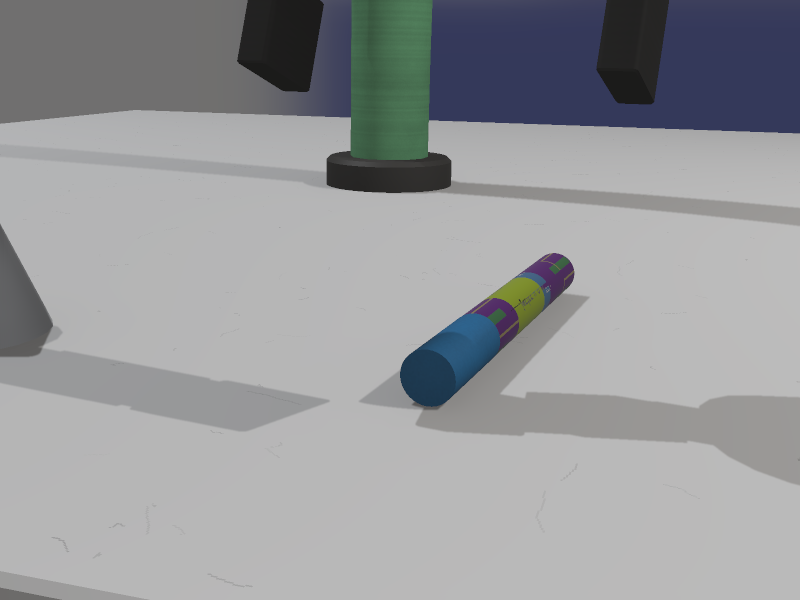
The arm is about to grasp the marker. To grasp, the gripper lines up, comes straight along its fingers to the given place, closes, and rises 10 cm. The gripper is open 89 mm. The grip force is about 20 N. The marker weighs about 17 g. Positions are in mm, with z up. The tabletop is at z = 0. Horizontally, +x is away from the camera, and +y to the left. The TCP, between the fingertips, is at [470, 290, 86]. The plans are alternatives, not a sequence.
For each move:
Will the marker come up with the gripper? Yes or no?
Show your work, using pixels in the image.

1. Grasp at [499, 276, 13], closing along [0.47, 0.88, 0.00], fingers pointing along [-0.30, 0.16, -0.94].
Open fingertips: [348, 303] and [613, 344]
Their height above the table: 13 mm
Way in: clear.
The fingers overlap it by 8 mm from their tips.
Width at the pads: 15 mm
Once gripped, the pads press on it about 10° from head-on.
Weight: about 17 g
Center of mass: [503, 315]
The pads can hold that.
Answer: Yes

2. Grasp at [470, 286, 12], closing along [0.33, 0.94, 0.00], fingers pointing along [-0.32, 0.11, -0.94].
Open fingertips: [298, 336] and [604, 374]
Their height above the table: 12 mm
Way in: clear.
The fingers overlap it by 9 mm from their tips.
Width at the pads: 15 mm
Once gripped, the pads press on it about 10° from head-on.
Weight: about 17 g
Center of mass: [503, 315]
The pads can hold that.
Answer: Yes

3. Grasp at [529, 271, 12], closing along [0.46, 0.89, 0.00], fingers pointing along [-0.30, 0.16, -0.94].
Open fingertips: [365, 284] and [608, 319]
Their height above the table: 12 mm
Way in: clear.
The fingers overlap it by 9 mm from their tips.
Width at the pads: 16 mm
Once gripped, the pads press on it about 15° from head-on.
Weight: about 17 g
Center of mass: [503, 315]
The pads can hold that.
Answer: Yes

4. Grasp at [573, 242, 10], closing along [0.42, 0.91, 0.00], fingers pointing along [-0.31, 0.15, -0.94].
Open fingertips: [439, 263] and [664, 289]
Their height above the table: 10 mm
Way in: clear.
The fingers overlap it by 10 mm from their tips.
Width at the pads: 15 mm
Once gripped, the pads press on it head-on.
Weight: about 17 g
Center of mass: [503, 315]
The pads can hold that.
Answer: Yes

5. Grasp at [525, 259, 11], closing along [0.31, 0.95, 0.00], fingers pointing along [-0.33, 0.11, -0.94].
Open fingertips: [389, 295] and [651, 320]
Their height above the table: 11 mm
Way in: clear.
The fingers overlap it by 10 mm from their tips.
Width at the pads: 15 mm
Once gripped, the pads press on it about 10° from head-on.
Weight: about 17 g
Center of mass: [503, 315]
The pads can hold that.
Answer: Yes
